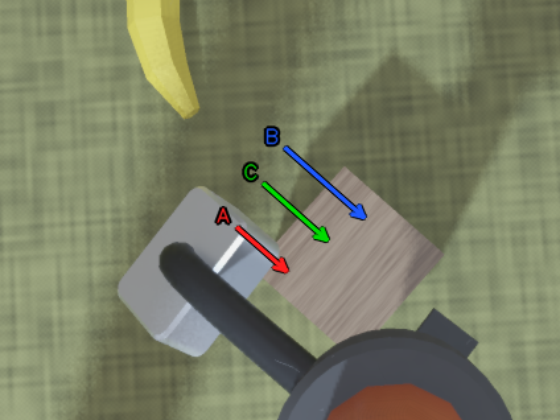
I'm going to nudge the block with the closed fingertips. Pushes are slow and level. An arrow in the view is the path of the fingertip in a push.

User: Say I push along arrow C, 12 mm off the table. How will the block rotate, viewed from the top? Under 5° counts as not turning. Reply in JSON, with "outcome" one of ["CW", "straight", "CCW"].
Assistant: {"outcome": "straight"}
